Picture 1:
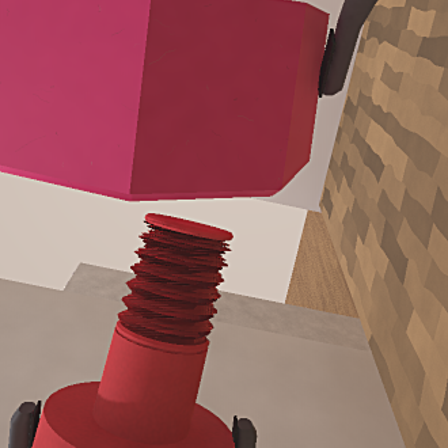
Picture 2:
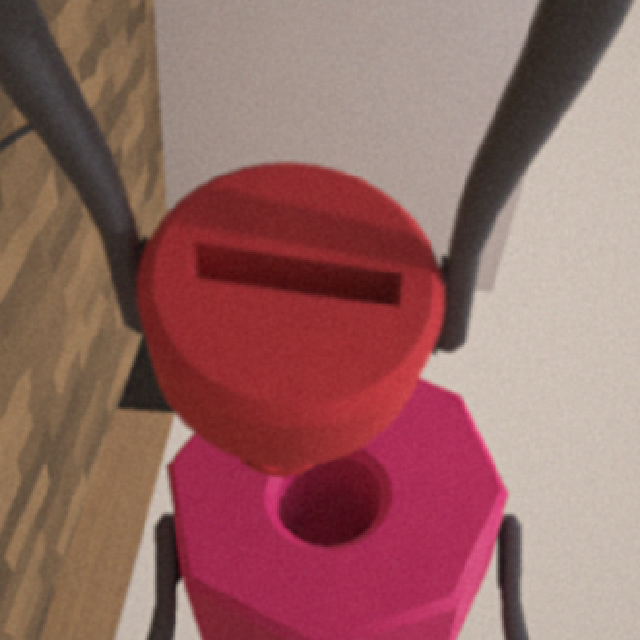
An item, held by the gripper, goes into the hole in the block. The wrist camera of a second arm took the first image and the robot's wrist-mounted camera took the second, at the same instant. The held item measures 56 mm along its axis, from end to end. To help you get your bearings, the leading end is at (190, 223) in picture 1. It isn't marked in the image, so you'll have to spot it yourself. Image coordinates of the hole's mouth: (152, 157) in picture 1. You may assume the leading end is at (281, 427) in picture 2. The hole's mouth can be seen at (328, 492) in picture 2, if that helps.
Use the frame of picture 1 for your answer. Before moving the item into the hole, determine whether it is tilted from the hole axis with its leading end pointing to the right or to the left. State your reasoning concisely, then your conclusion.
Leading end at (190, 223)
30 mm back along its center line: (153, 373)
If it were straight, that would be at (174, 356)
The difference has a component of 20.0 px to the left
At about 4.81 px/mm, that's 20.0 / 4.81 = 4.2 mm
Its tail end leans asin(4.2 / 30) = 8° that way, so its leading end points to the right
So: right

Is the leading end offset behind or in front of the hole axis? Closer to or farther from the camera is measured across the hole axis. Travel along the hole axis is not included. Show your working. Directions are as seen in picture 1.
Picture 1: leading end at (190, 223), hole at (152, 157)
Picture 2: leading end at (281, 427), hole at (328, 492)
Let g be the gap along the axis, d the offset away from picture 1's camera, and s the offset to the right in picture 1
s ≈ 9.3 mm
In picture 1 it looks 12.9 mm out along the axis: 0.97 g - 0.24 d + 0.01 s = 12.9
In picture 2 it looks 12.3 mm out along the axis: 0.52 g + 0.84 d + 0.13 s = 12.3
Solving: g = 14.3 mm, d = 4.4 mm
So: behind

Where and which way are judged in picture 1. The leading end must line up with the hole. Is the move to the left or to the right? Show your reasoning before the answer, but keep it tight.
Leading end at (190, 223), hole at (152, 157)
Gap along the axis ≈ 14.3 mm
Pushed straight in, it lands at (198, 157)
Its miss has a component of 45.5 px to the right
Scale that way ≈ 4.9 px/mm
Offset = 45.5 / 4.9 = 9.3 mm
So: left

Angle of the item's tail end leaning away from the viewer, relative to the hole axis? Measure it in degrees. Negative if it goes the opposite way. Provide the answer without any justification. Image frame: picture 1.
-16
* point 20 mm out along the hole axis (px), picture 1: (141, 253)
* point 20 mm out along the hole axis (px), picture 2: (327, 431)
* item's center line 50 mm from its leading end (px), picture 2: (295, 299)
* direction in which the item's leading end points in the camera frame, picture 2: [-0.20, 0.47, 0.86]
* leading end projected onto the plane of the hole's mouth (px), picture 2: (285, 470)

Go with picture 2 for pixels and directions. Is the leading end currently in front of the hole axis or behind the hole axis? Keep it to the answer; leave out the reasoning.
behind

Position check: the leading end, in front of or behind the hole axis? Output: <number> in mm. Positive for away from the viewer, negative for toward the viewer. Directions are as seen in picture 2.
6.1
